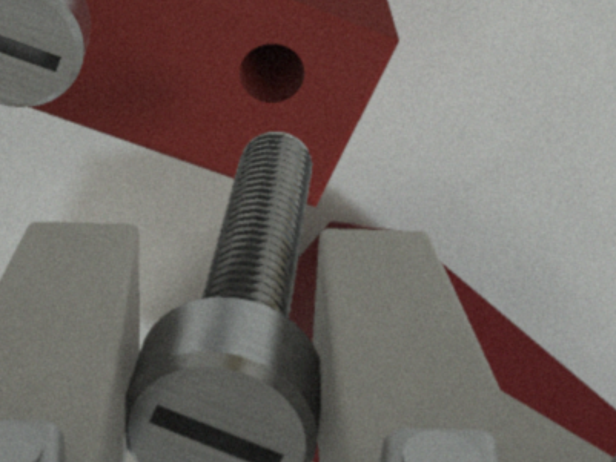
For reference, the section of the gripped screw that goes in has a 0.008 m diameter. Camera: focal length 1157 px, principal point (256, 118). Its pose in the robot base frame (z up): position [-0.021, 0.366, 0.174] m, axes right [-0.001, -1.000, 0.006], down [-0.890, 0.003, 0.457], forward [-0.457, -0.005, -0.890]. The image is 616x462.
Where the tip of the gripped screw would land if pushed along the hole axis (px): (272, 68)

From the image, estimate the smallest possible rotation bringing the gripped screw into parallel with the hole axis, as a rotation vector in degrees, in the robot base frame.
[7, 0, 0]

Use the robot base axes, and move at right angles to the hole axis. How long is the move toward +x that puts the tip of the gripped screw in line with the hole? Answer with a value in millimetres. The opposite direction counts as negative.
-0.7
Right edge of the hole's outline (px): (304, 72)
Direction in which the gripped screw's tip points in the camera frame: [0.12, -0.45, 0.89]

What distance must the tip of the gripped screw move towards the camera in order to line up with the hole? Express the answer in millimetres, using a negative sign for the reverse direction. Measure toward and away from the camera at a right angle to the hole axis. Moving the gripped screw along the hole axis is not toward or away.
-0.7

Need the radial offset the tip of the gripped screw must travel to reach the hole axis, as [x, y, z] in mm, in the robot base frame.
[-0.7, 0.1, 0.0]
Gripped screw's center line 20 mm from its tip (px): (254, 264)

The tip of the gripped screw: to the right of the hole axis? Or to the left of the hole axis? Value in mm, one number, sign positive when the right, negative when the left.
0.1
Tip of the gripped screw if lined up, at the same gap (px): (275, 167)
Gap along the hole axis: 24.3 mm
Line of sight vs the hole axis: 25°
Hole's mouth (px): (271, 73)
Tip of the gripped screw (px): (276, 162)

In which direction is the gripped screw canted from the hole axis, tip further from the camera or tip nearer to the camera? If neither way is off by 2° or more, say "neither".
neither
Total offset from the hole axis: 0.7 mm
